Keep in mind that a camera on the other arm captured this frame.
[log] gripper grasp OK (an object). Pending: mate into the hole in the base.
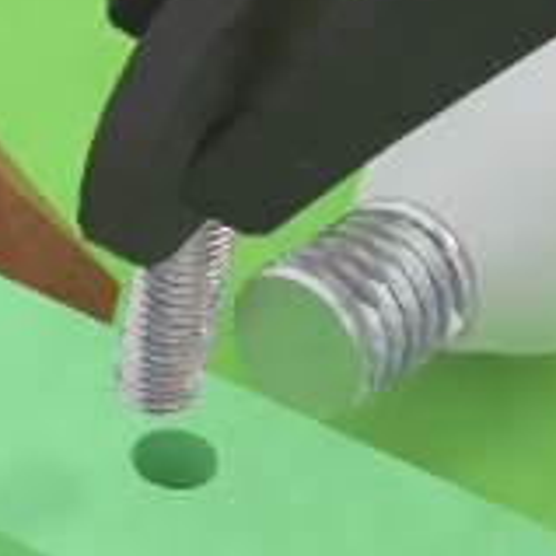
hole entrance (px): [174, 458]
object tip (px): [154, 385]
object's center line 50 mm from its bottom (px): [230, 41]
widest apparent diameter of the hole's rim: 88 px
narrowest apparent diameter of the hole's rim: 60 px
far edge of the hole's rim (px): [179, 429]
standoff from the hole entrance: 10.4 mm
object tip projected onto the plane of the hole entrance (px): [143, 450]

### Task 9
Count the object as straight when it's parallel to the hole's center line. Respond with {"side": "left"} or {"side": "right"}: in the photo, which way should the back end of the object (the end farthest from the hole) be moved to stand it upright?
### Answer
{"side": "left"}

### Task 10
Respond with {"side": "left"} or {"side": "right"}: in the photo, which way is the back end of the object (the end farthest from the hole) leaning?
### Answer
{"side": "right"}

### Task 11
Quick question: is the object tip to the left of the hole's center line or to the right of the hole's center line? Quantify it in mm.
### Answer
left, 3.7 mm

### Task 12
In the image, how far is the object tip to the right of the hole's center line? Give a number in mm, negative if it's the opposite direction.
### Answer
-3.7

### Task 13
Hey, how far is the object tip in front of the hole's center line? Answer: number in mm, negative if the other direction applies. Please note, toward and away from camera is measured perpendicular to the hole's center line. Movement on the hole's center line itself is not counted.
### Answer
-0.6

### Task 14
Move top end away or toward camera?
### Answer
away

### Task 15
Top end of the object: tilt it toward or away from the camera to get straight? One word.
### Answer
away
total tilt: 7°
